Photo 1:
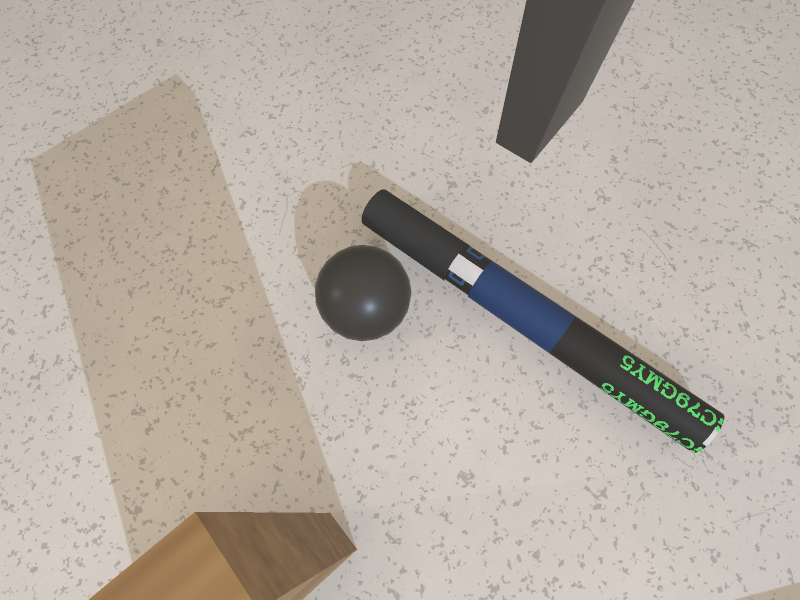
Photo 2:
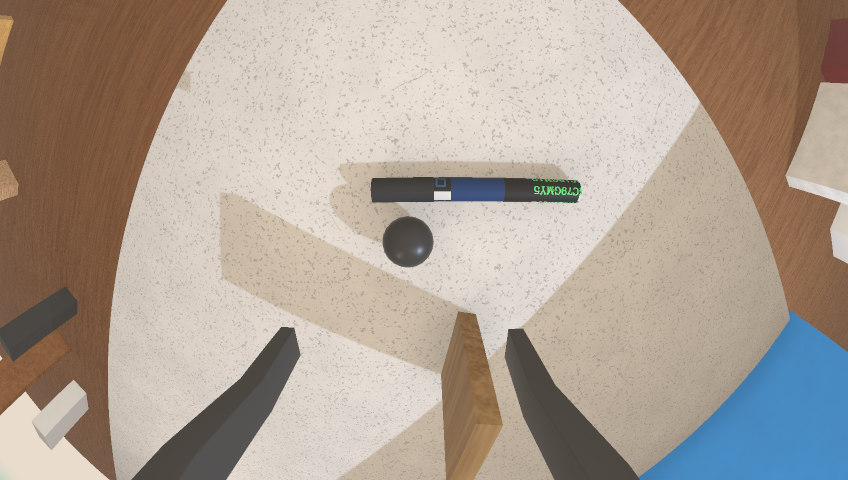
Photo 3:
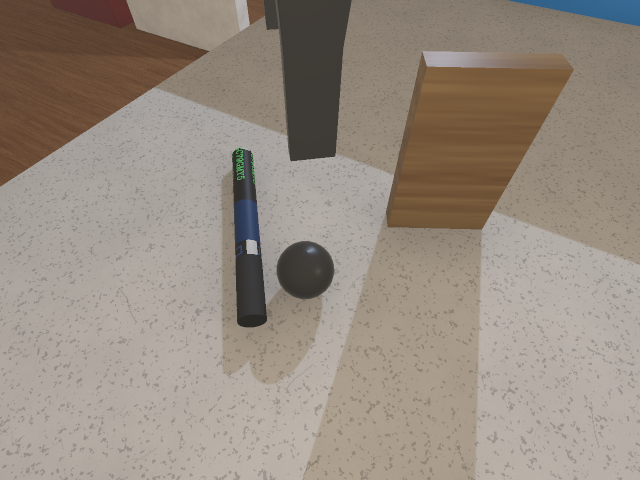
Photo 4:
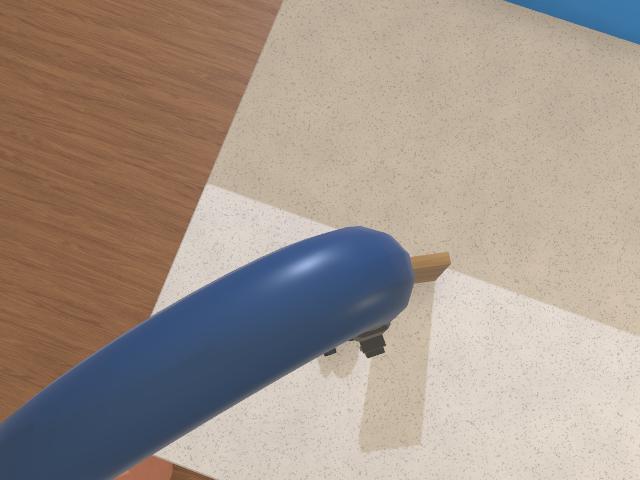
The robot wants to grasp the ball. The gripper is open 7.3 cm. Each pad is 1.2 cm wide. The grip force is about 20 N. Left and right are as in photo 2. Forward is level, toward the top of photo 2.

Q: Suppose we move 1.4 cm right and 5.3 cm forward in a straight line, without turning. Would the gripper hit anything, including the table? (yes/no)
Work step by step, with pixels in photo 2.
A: Path of the gripper's tip: (399, 346) to (443, 185)
Height above the table: 13.1 cm to 13.1 cm
Nothing is in the way.
Answer: no
